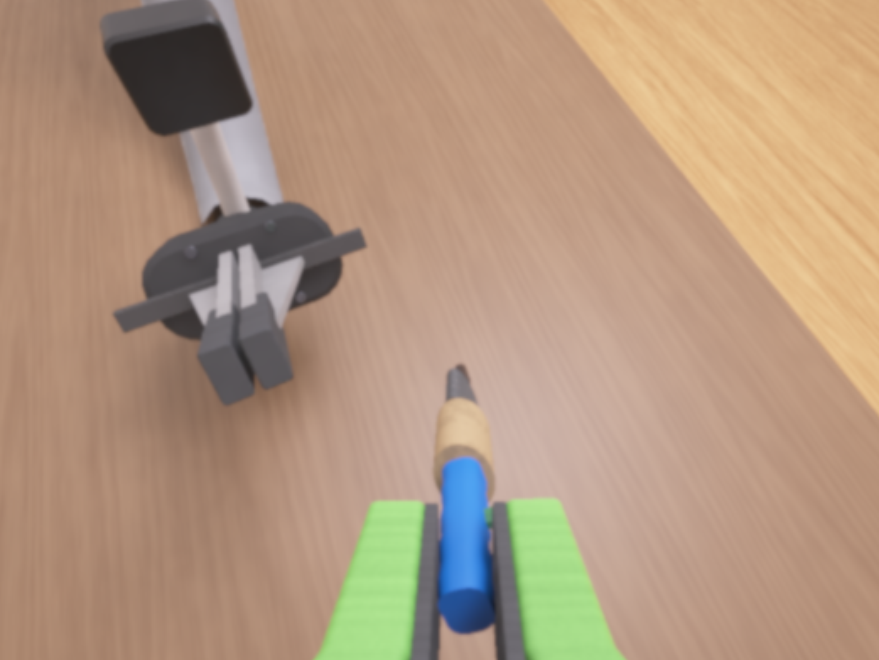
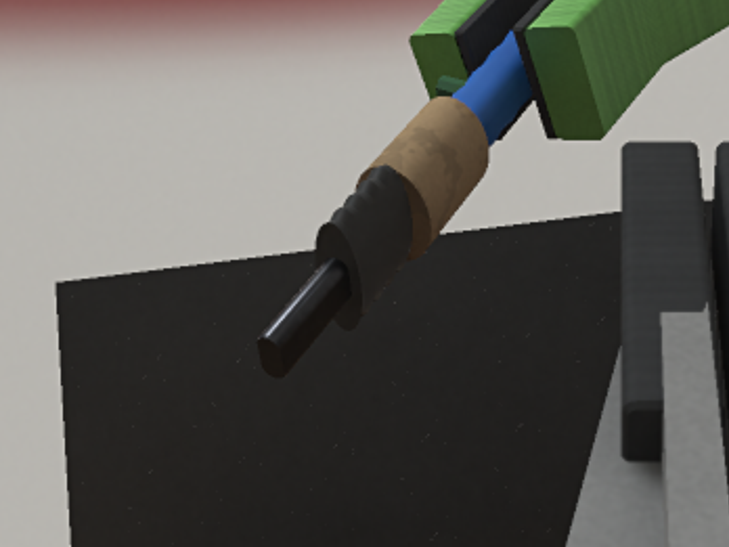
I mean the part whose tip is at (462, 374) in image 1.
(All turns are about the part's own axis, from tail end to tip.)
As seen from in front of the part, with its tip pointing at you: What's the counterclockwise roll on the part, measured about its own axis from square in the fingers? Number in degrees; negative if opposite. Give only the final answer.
-17.3
